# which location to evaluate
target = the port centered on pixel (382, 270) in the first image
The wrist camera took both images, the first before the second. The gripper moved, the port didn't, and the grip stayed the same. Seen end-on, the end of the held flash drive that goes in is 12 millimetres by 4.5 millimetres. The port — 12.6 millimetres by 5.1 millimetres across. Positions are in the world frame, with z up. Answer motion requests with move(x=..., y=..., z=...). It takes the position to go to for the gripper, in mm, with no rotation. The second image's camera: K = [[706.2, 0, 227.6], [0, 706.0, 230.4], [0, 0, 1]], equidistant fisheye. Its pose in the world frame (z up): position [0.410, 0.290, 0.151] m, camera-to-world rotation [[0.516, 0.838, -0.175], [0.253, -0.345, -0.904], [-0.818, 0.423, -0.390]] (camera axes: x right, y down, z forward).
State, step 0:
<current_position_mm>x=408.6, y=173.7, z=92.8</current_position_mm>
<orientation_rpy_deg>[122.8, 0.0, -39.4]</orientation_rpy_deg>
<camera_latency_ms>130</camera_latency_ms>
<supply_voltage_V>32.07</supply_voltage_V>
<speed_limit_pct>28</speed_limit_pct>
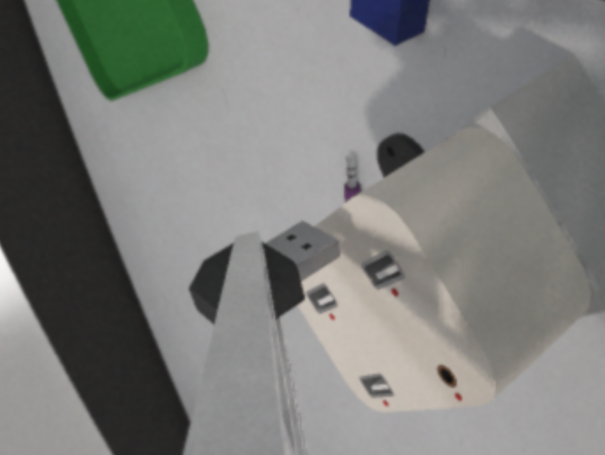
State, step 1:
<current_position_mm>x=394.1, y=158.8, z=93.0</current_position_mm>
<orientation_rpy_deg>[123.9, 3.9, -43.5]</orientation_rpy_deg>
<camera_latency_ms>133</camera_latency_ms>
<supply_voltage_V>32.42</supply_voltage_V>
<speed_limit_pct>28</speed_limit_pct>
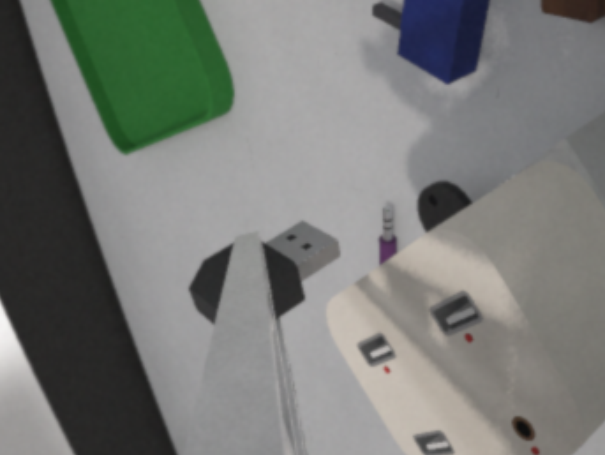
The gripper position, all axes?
x=394.1, y=158.8, z=93.0
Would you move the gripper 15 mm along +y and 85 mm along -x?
move(x=309.1, y=173.8, z=93.0)
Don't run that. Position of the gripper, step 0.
x=408.6, y=173.7, z=92.8
